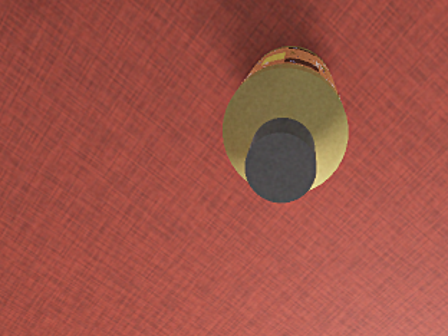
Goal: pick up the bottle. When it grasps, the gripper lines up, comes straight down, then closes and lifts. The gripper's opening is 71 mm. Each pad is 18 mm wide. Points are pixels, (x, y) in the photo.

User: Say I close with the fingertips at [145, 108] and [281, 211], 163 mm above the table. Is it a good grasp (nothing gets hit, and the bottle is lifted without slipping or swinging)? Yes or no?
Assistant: No
